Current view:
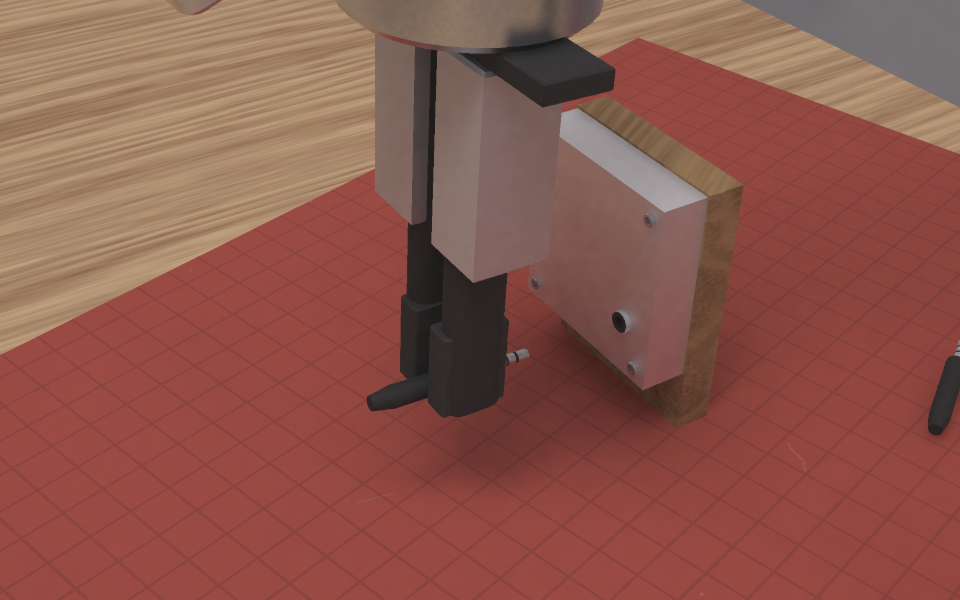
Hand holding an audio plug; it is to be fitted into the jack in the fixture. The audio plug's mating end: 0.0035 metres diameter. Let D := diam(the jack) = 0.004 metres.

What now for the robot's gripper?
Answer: Swing the audio plug's rear end 3° down in the image, pivoting on its tip. Move the audio plug 1.1 mm down in the image. Then slide it straight in.
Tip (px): (527, 353)
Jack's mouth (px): (619, 322)
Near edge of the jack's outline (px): (622, 321)
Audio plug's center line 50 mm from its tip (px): (383, 399)
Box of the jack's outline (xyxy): [615, 316, 622, 328]
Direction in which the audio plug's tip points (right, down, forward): [0.85, -0.24, 0.46]
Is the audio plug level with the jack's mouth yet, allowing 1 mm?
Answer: No
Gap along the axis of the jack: 34.9 mm
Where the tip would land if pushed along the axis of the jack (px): (617, 319)
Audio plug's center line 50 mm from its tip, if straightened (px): (384, 407)
